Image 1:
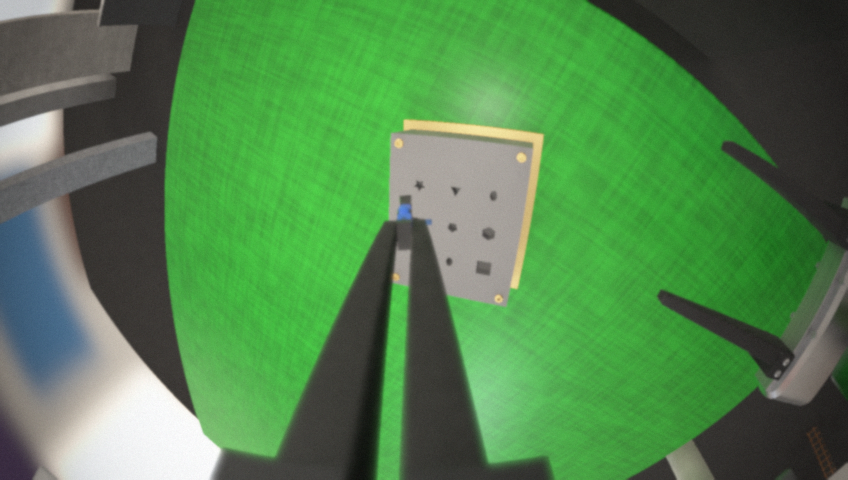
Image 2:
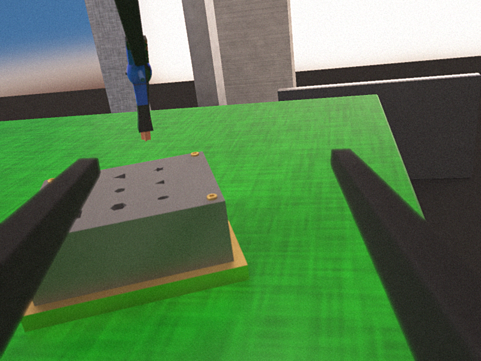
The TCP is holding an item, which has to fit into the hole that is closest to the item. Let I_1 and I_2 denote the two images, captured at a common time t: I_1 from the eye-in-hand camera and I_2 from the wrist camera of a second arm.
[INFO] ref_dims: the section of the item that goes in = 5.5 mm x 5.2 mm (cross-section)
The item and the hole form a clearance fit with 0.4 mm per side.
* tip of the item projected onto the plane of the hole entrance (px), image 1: [418, 191]
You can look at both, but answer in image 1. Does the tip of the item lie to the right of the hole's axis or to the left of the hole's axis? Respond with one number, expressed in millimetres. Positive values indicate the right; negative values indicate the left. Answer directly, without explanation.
-0.8
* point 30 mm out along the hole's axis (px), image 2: [149, 120]
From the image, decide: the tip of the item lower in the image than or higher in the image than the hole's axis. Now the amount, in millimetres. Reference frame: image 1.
3.5 mm lower
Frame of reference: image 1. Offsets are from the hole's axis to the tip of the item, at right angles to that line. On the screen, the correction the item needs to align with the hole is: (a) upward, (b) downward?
(a) upward
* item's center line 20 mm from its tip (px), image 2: [143, 109]
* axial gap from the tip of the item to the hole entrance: 19.4 mm
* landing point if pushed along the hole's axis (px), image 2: [153, 170]
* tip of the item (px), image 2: [146, 138]
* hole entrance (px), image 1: [419, 185]
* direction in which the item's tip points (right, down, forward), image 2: [-0.06, 0.74, 0.67]
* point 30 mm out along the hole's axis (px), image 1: [399, 199]
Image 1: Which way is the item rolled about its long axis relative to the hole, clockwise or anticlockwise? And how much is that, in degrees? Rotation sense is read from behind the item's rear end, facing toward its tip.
6 degrees anticlockwise
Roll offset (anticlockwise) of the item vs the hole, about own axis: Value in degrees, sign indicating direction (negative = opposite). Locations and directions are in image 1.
6
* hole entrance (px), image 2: [159, 169]
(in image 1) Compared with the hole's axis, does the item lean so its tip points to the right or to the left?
left
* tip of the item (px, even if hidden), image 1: [405, 200]
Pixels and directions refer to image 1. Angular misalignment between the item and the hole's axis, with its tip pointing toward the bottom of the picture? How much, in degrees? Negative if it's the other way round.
4
